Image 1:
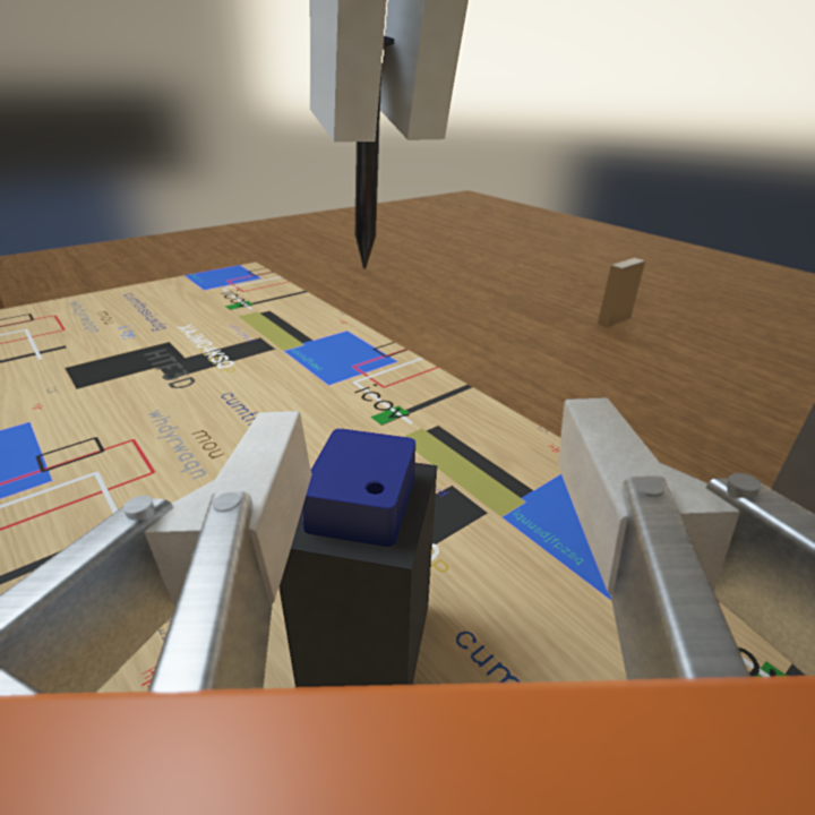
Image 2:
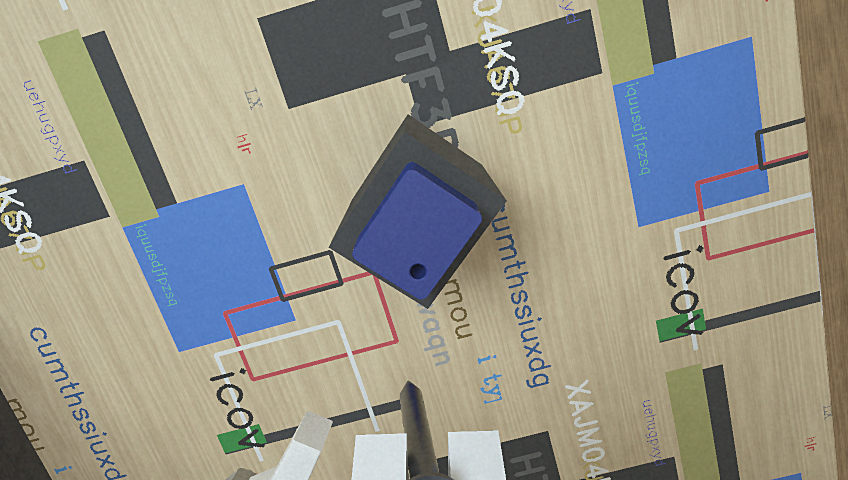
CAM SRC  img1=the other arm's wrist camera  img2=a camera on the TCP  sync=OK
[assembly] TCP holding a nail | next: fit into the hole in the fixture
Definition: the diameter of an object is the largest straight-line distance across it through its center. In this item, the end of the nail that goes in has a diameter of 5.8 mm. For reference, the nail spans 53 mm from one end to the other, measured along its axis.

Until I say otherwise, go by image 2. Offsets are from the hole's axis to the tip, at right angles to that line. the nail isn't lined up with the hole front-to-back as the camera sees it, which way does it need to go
forward, toward the camera

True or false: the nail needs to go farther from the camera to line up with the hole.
False

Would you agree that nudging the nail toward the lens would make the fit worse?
No

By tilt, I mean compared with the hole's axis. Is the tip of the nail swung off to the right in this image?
No.

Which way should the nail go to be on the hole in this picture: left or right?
right

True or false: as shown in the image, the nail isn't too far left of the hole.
False

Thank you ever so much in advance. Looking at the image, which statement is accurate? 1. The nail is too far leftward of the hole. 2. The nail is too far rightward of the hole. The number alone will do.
1

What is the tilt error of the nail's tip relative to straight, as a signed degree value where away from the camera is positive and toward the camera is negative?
+6°

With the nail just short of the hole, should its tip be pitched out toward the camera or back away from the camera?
Out toward the camera

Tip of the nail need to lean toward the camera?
Yes
